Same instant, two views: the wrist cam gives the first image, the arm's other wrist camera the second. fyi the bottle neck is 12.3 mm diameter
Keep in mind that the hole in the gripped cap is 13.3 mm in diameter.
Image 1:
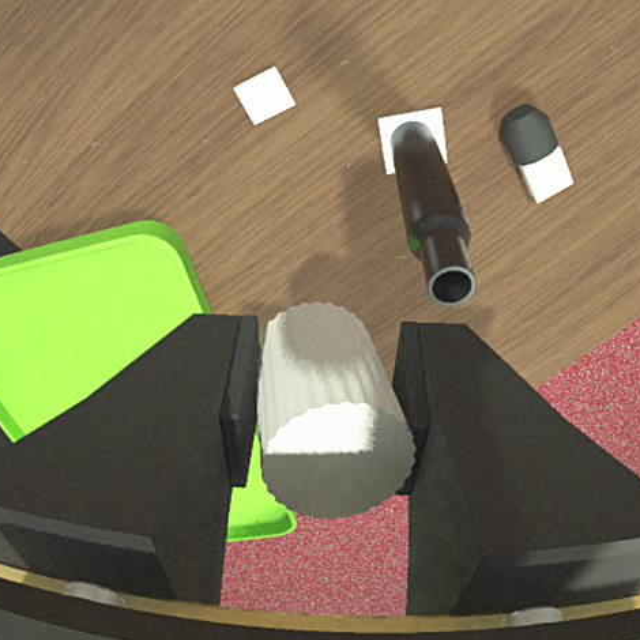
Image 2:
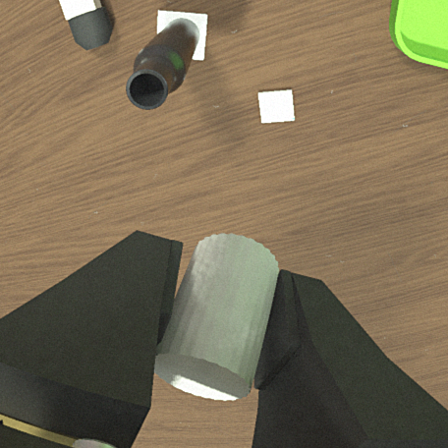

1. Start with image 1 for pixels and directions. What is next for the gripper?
Tilt the gripped cap's rear end 12 degrees to the left and 12 degrees further from the camera, pivoting on its leading end. Move the gripped cap 28 mm to the right and 22 mm further from the camera. Then guide it straight on.
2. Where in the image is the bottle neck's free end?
(452, 286)
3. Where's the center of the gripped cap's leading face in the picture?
(313, 354)
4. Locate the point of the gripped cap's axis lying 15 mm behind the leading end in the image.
(325, 406)
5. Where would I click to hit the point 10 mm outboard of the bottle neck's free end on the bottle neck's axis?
(458, 312)
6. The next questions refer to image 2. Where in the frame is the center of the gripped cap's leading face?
(235, 263)
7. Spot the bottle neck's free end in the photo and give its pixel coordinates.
(146, 90)
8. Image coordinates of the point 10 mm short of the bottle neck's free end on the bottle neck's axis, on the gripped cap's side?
(139, 101)
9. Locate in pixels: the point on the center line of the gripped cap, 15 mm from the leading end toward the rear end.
(217, 321)
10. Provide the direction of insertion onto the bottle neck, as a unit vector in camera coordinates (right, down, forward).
[0.09, -0.54, 0.84]
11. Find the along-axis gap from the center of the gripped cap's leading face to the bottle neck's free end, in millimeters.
43
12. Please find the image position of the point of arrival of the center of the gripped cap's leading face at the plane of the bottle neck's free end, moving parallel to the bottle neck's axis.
(235, 170)
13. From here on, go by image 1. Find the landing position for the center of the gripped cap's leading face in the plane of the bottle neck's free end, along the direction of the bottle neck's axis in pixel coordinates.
(323, 223)
